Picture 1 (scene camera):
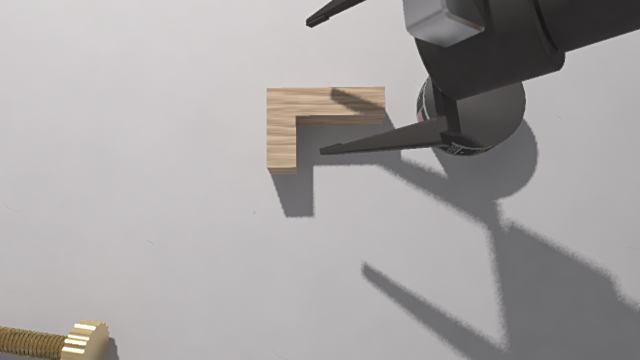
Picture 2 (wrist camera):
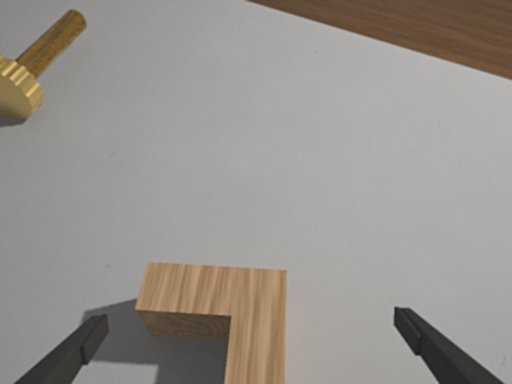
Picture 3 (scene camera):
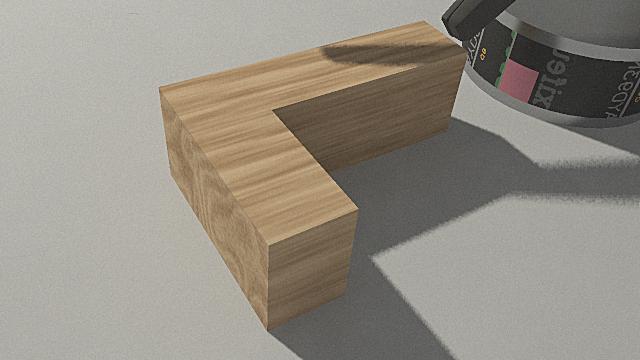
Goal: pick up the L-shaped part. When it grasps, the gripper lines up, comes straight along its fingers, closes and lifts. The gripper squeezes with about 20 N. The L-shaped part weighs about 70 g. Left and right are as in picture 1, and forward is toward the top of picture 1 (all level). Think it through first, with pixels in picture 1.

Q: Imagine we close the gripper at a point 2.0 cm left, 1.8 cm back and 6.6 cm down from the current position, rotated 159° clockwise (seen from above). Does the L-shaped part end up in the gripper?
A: Open fingertips: (267, 85) and (317, 180)
Their height above the table: 0.8 cm
Way in: clear.
The fingers overlap it by 4.2 cm from their tips.
Width at the pads: 7.0 cm
Once gripped, the pads press on it head-on.
Weight: about 70 g
Center of mass: (312, 118)
The pads can hold that.
Answer: Yes.
